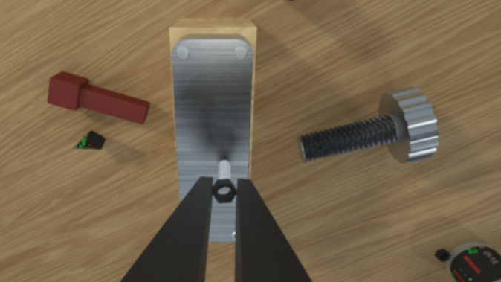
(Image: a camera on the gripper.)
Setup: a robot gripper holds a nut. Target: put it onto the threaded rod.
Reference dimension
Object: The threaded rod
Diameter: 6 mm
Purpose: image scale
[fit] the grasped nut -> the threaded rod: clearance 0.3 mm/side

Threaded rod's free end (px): (225, 182)
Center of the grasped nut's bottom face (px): (223, 187)
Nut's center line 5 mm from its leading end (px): (224, 193)
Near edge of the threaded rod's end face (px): (224, 176)
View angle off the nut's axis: 31°
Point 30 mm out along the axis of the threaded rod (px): (225, 220)
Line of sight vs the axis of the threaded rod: 30°
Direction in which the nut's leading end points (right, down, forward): [-0.12, -0.39, 0.91]
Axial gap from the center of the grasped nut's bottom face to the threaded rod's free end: 5 mm
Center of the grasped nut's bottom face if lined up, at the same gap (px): (225, 187)
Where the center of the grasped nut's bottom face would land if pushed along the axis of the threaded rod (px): (223, 182)

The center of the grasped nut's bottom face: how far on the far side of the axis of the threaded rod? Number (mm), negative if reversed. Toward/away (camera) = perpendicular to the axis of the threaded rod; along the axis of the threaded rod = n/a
0
